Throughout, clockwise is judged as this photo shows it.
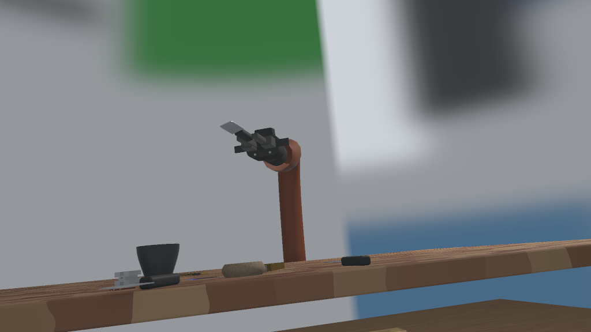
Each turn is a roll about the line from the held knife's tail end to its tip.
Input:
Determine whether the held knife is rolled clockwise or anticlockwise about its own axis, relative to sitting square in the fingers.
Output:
Anticlockwise
